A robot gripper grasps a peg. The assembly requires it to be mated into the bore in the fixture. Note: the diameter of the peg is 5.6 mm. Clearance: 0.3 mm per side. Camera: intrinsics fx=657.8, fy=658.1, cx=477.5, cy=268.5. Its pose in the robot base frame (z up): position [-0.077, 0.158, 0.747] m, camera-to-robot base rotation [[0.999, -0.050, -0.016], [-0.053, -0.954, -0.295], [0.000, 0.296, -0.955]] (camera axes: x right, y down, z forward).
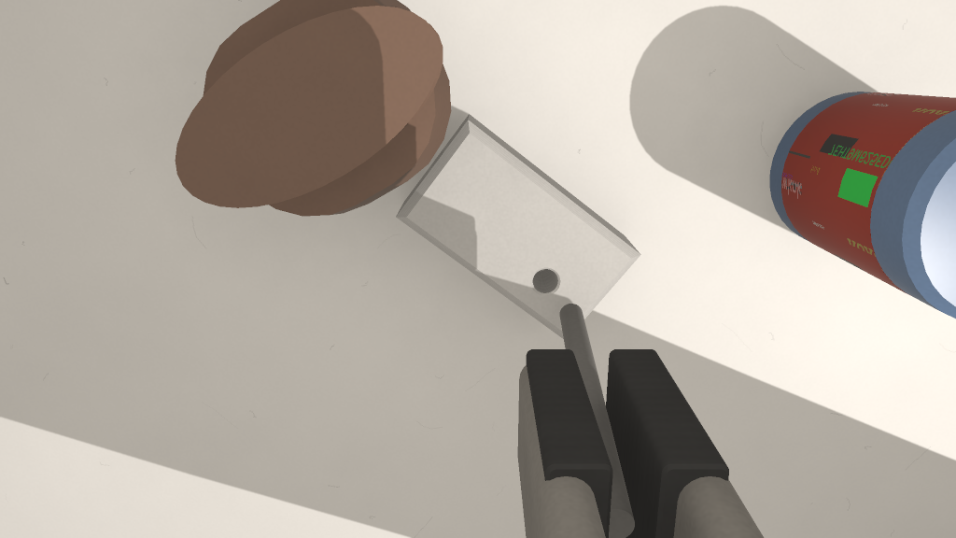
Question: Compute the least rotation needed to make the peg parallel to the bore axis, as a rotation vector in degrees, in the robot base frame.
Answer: [-3, 3, 0]

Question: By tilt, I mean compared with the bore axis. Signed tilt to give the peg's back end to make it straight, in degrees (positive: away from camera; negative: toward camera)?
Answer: -2°

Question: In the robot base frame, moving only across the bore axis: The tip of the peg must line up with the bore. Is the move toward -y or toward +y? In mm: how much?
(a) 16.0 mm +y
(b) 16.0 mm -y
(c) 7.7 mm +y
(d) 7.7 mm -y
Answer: c

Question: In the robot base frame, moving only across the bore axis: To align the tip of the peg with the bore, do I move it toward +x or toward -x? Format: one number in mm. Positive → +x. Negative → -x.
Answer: -5.8

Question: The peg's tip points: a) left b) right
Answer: b

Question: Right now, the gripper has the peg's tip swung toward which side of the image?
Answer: Right

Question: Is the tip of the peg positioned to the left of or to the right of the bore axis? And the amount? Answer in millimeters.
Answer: 3.3 mm right

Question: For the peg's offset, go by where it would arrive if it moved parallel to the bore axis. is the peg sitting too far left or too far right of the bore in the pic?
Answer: too far right

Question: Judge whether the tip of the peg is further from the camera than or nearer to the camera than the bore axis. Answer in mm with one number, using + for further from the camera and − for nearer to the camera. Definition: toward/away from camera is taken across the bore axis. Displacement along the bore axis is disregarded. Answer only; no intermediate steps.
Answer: 9.0

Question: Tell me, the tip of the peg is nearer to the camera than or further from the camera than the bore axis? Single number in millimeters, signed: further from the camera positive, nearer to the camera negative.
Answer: 9.0

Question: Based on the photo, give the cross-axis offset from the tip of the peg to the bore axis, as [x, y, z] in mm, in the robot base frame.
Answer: [-5.8, 7.7, 0.0]

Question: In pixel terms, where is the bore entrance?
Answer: [545, 281]

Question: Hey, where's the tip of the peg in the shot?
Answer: [571, 314]

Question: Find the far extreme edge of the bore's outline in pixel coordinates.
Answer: [549, 293]

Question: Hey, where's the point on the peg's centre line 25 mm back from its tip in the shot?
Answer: [581, 364]

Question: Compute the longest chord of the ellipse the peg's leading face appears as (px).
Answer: 23

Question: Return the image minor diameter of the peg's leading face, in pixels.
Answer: 21

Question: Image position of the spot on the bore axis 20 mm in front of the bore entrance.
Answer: [554, 311]

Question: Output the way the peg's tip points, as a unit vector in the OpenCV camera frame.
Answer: [0.05, -0.35, 0.93]

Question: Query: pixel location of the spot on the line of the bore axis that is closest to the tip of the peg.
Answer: [546, 285]
